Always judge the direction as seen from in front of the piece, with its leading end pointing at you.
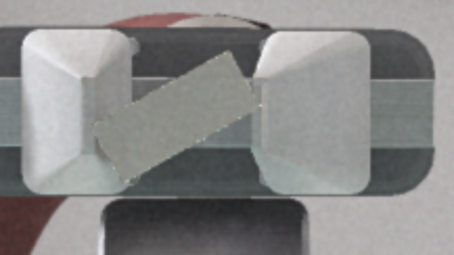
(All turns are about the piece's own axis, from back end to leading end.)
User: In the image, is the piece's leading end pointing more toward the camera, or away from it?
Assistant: toward

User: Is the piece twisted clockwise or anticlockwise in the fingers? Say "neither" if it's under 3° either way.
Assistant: anticlockwise

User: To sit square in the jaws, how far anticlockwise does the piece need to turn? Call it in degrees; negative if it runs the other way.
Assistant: -30
